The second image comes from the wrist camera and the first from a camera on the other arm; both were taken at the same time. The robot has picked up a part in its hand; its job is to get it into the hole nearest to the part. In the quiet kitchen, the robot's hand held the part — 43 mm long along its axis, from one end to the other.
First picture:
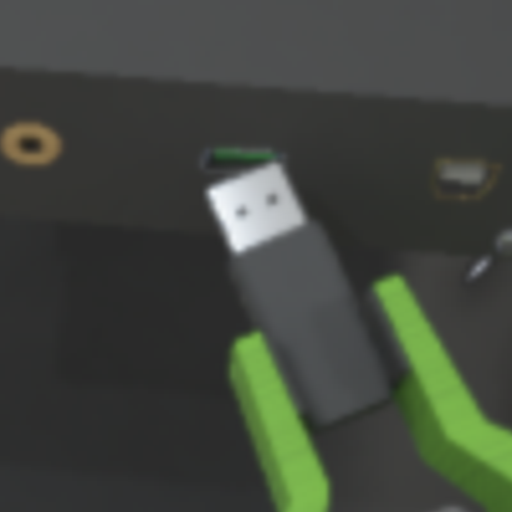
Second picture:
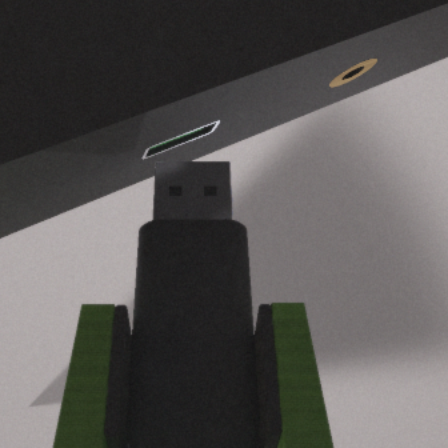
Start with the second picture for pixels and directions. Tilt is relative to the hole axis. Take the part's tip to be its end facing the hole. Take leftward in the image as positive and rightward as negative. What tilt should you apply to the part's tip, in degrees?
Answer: 21°

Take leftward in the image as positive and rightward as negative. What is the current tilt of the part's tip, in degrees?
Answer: -21°

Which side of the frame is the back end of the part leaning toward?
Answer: Left

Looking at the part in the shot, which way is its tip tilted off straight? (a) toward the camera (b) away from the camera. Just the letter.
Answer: b

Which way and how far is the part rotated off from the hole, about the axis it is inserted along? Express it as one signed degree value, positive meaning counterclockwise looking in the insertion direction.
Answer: +9°
